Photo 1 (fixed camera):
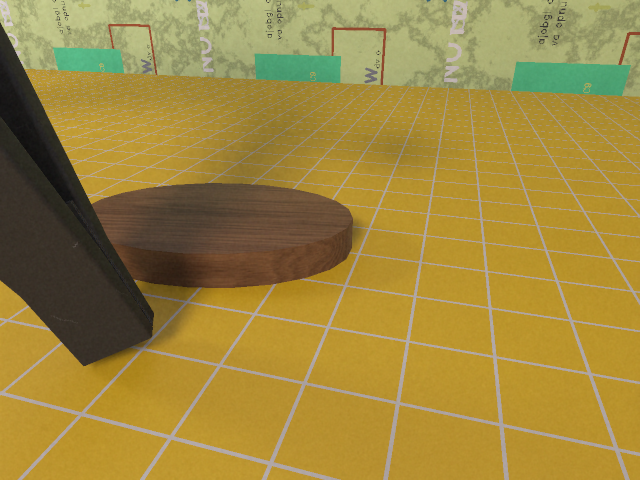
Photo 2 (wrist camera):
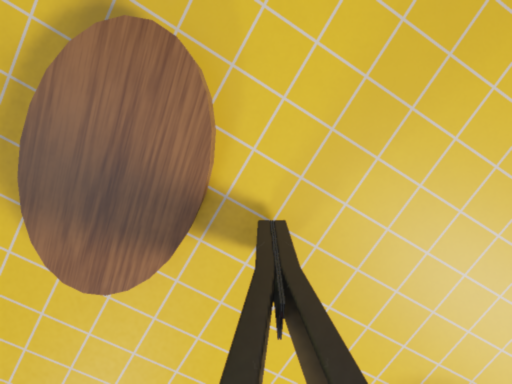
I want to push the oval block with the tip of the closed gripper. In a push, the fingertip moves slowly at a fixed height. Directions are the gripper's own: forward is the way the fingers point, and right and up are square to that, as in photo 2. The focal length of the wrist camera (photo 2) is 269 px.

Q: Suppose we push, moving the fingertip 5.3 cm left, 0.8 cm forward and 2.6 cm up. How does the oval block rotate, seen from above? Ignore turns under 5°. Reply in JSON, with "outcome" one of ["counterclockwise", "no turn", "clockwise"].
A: {"outcome": "no turn"}
